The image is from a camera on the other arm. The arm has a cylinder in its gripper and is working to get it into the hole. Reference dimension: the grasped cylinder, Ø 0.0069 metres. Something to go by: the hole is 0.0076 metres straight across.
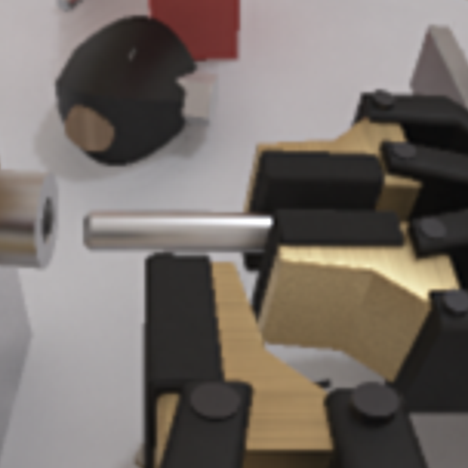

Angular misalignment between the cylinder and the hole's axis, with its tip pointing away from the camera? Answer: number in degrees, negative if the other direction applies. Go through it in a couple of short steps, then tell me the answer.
If it were straight, the cylinder would be seen about 79° from end-on
It's seen about 91° from end-on
Its tail end leans 91 - 79 = 12° away from the camera, so its tip points toward the camera
So: -12
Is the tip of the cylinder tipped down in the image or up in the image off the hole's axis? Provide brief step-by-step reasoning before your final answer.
Tip at (84, 231)
30 mm back along its center line: (257, 232)
If it were straight, that would be at (260, 245)
The difference has a component of 13.2 px up in the image
At about 5.86 px/mm, that's 13.2 / 5.86 = 2.3 mm
Its tail end leans asin(2.3 / 30) = 4° that way, so its tip points down in the image
So: down
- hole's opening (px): (47, 220)
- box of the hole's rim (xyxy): [42, 198, 53, 242]
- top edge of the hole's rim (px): (49, 198)
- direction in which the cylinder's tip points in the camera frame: [-1.00, 0.00, -0.08]
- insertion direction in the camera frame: [-0.99, -0.09, 0.12]
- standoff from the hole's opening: 6.5 mm
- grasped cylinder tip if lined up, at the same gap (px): (84, 223)
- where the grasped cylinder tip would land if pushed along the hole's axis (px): (47, 228)
